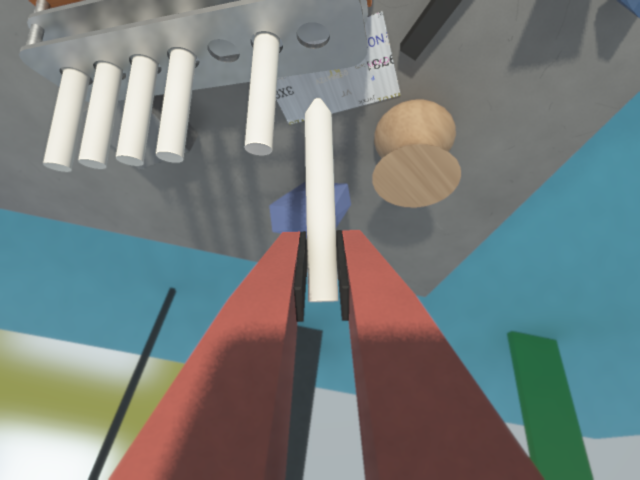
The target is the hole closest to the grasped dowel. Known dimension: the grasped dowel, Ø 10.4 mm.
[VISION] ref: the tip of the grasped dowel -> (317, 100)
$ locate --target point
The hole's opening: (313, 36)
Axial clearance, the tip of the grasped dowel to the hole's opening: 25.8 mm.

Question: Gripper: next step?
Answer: Tilt the grasped dowel's rear end 3° to the left, pivoting on its tip. Move the grasped dowel 3.0 mm to the left and 4.1 mm toward the viewer. Then guide it straight in.
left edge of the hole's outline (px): (296, 35)
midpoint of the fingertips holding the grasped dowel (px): (321, 244)
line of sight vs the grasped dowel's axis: 56°
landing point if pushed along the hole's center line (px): (320, 44)
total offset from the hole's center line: 5.1 mm
